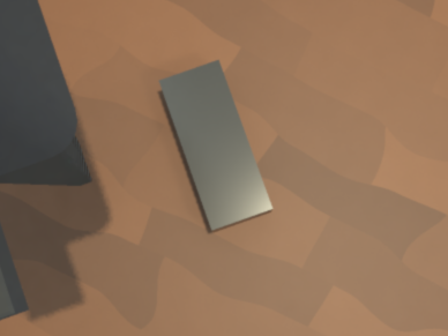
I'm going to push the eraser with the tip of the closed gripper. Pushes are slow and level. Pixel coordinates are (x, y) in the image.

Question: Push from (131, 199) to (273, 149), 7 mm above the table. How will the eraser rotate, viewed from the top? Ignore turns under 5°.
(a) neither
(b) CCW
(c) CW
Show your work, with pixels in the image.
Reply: In the image, it goes mostly right.
The center of mass is at (216, 148).
The push's line passes below the center of mass.
Pushing right, below the center of mass, turns it counterclockwise.
Answer: b
